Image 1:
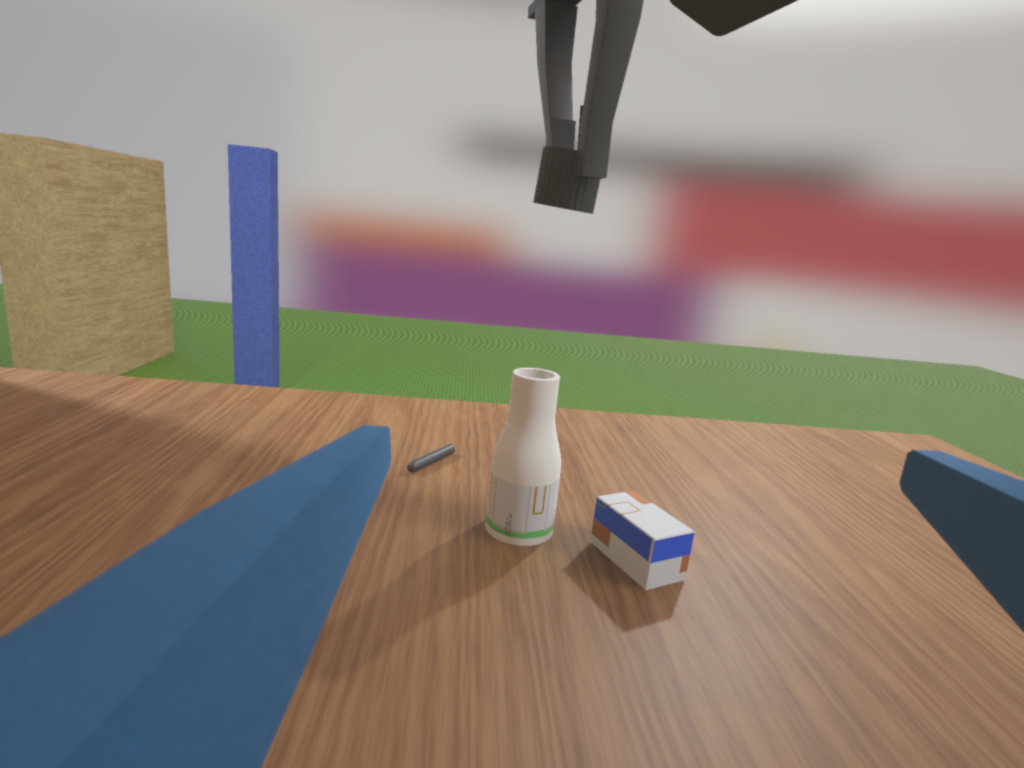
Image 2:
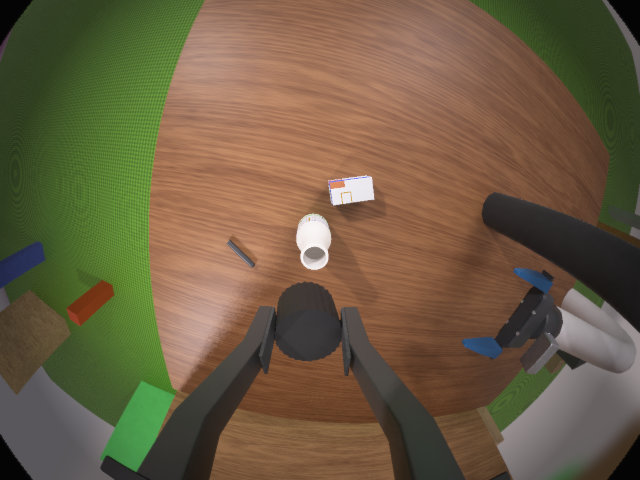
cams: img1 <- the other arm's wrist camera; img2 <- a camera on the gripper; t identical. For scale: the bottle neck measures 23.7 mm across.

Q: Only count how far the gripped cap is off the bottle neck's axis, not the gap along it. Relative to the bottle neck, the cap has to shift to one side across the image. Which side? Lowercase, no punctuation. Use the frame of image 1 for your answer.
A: left
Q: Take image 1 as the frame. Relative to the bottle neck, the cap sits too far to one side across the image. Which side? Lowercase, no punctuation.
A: right
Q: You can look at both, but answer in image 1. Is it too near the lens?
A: No
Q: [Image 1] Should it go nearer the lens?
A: Yes
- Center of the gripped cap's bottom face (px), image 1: (562, 208)
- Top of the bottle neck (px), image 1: (536, 373)
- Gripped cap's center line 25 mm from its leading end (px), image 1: (574, 153)
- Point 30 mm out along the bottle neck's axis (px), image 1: (542, 314)
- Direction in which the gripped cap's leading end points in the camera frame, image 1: [-0.18, 0.94, 0.30]
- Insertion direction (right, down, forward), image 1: [-0.09, 0.96, 0.26]
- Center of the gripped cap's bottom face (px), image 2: (305, 307)
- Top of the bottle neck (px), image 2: (314, 257)
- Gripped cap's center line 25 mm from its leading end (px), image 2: (308, 337)
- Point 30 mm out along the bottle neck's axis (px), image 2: (315, 274)
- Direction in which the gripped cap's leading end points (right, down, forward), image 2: [-0.10, -0.26, 0.96]
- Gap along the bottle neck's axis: 80.0 mm
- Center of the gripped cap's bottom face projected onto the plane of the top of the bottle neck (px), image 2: (307, 250)
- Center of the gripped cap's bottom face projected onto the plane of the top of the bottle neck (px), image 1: (544, 370)
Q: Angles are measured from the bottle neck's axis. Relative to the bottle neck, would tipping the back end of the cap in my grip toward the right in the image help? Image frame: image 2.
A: No
